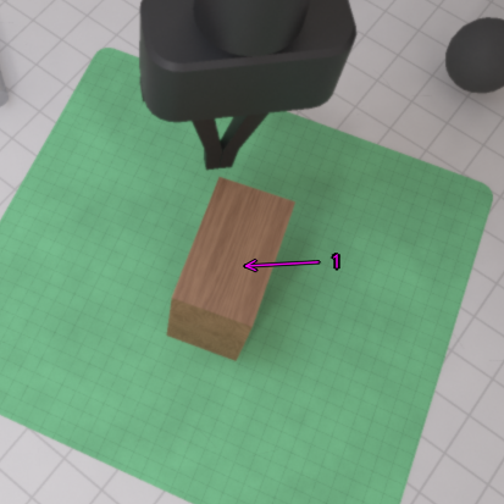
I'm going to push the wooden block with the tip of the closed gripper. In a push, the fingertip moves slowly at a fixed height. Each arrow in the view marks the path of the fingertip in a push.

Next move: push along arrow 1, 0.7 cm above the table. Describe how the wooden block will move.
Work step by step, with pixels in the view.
The push goes from (318, 262) to (245, 266).
In the view, it goes mostly left.
The center of mass is at (227, 271). Projected to the push's height, it's at (222, 288).
The push's line passes above the center of mass.
Pushing left, above the center of mass, turns it counterclockwise.
Answer: It slides, and turns counterclockwise by about 35° (seen from above).
